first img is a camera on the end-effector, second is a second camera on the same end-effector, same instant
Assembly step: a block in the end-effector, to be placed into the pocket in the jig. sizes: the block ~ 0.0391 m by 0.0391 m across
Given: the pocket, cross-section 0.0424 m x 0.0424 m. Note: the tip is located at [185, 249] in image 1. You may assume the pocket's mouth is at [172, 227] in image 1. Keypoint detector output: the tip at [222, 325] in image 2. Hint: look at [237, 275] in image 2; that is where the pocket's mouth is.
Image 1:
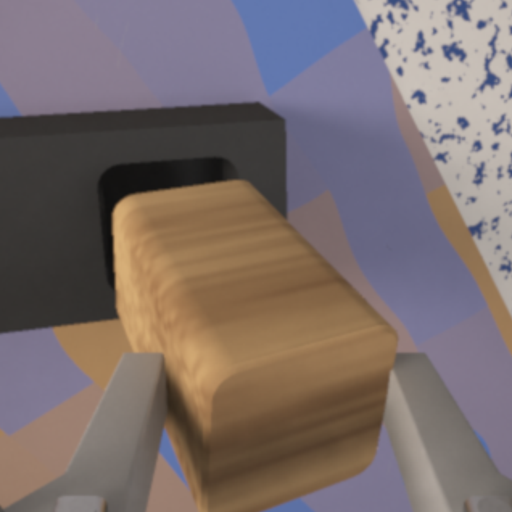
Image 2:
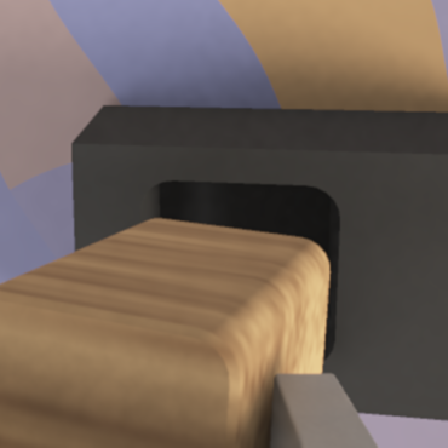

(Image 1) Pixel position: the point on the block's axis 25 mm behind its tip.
[219, 302]
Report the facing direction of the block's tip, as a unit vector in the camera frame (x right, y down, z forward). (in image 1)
[-0.41, -0.40, 0.82]
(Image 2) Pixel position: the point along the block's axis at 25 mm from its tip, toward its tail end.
[182, 363]
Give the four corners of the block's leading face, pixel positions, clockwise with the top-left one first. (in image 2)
[140, 219], [327, 245], [311, 439], [129, 397]
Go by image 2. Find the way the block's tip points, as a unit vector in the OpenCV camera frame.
[0.41, -0.05, 0.91]
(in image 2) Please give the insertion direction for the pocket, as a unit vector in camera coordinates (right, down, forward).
[0.21, -0.24, 0.95]
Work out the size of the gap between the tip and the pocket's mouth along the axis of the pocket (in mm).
22.2
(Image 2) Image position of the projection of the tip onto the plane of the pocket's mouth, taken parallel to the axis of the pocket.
[229, 279]
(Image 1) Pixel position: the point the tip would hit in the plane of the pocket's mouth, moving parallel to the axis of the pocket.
[178, 223]
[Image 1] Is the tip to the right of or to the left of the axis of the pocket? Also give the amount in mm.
2.0 mm right
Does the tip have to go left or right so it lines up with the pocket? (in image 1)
Left
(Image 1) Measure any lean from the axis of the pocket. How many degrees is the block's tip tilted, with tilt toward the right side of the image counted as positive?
-10.3°
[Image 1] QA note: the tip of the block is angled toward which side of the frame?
Left
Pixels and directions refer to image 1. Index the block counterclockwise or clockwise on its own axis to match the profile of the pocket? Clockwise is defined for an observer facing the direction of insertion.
Counterclockwise
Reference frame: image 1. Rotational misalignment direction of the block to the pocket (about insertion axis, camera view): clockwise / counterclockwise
clockwise
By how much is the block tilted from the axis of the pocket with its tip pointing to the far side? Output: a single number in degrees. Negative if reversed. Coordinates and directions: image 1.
-12.8
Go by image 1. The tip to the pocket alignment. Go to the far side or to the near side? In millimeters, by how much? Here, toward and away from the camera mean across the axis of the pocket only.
0.7 mm to the far side
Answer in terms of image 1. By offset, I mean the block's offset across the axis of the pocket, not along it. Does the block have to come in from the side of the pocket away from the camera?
No
